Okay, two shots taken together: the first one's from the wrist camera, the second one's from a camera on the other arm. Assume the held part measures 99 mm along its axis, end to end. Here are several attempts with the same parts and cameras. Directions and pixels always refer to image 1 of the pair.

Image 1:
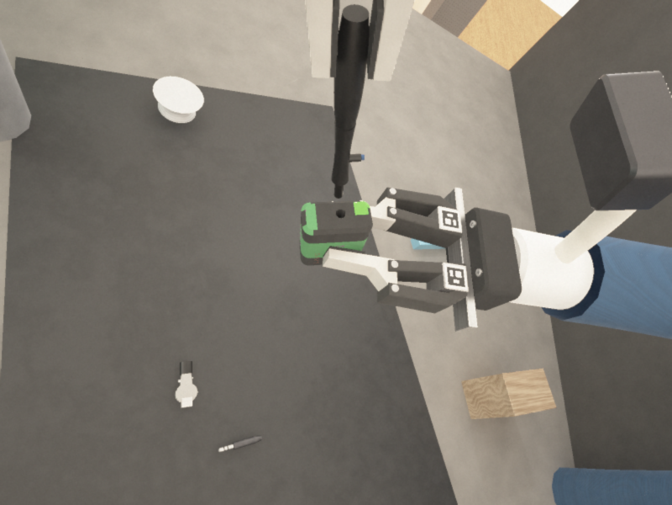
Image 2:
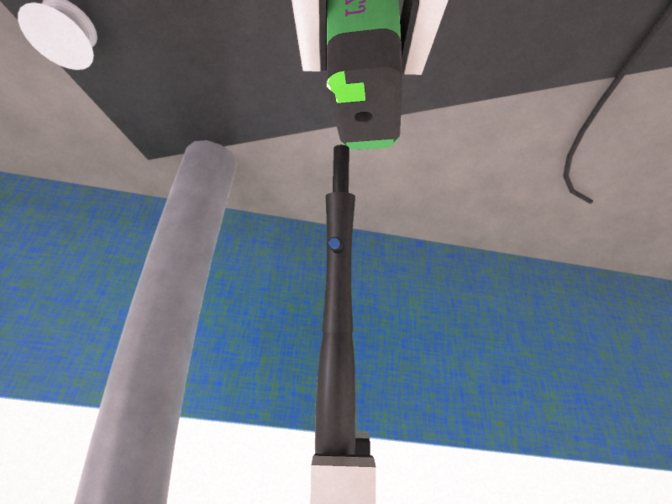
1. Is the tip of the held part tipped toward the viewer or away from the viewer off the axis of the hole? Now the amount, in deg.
1° toward
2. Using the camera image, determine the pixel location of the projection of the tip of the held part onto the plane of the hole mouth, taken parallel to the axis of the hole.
(336, 202)
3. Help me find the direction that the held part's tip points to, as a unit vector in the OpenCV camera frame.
[-0.05, 0.40, 0.91]

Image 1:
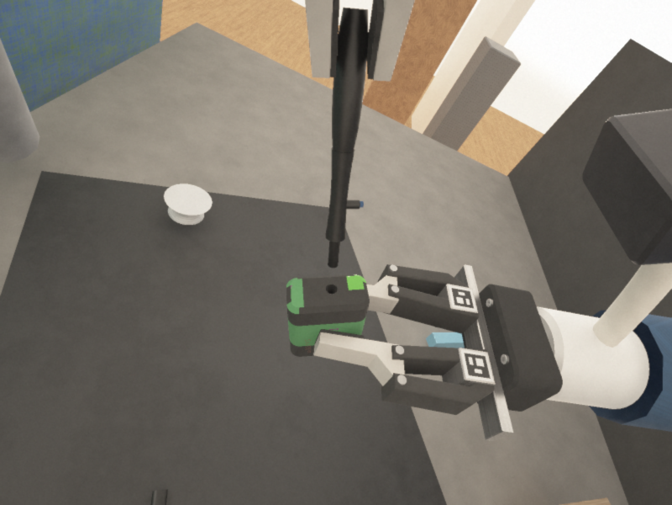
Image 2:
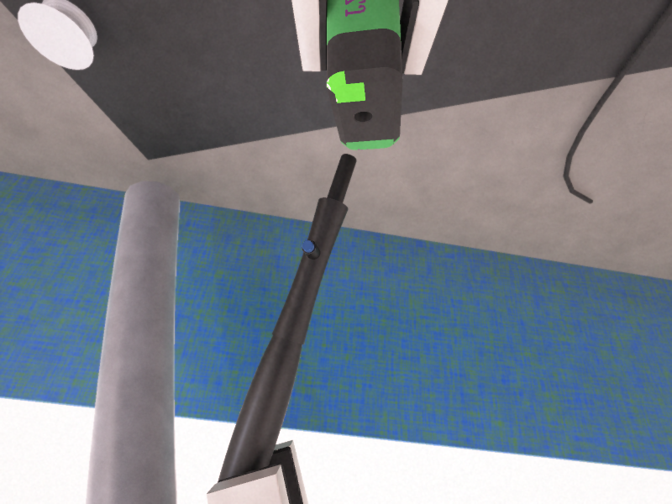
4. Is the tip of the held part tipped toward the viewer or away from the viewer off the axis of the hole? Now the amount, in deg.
18° toward
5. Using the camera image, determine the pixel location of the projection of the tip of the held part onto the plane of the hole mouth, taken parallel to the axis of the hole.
(331, 281)
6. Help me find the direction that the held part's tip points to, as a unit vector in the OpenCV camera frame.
[-0.08, 0.83, 0.55]
